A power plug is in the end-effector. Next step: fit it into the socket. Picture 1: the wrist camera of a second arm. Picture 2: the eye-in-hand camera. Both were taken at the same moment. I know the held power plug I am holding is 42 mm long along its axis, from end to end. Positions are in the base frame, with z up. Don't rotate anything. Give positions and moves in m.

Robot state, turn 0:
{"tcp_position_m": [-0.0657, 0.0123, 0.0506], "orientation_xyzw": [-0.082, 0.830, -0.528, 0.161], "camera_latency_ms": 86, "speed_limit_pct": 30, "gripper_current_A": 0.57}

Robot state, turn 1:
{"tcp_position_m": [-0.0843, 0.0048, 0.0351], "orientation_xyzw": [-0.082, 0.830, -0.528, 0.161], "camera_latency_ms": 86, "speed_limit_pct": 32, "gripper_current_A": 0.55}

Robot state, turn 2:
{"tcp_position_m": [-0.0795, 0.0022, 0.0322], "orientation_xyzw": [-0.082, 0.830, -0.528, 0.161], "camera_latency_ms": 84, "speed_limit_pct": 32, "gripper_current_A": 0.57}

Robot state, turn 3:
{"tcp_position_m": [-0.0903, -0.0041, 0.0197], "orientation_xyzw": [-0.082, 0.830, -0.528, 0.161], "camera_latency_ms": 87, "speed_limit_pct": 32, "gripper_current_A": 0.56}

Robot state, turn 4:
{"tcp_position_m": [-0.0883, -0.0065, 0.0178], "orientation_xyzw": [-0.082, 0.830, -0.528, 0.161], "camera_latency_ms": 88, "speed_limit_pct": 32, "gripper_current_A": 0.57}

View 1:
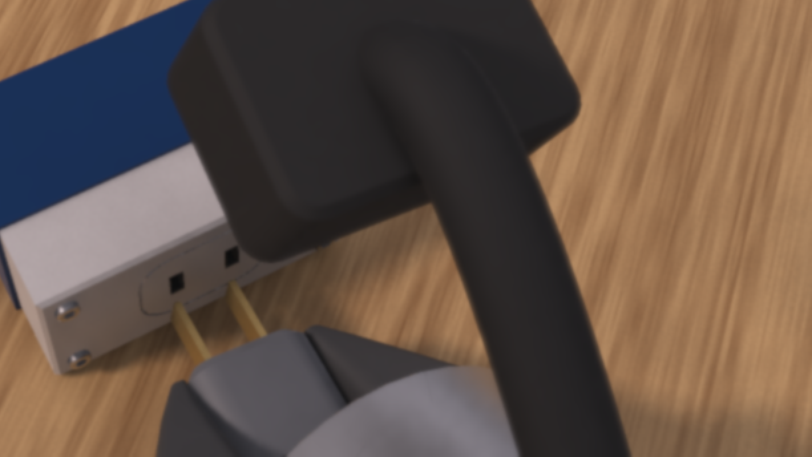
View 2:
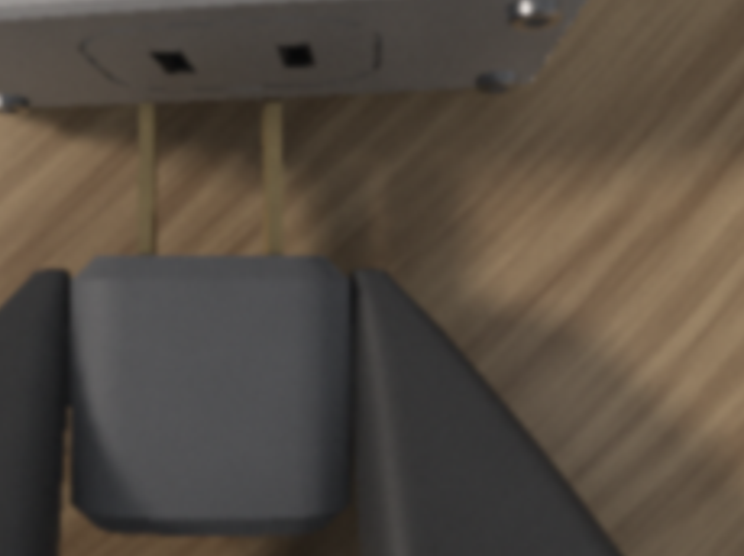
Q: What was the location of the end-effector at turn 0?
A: [-0.0657, 0.0123, 0.0506]
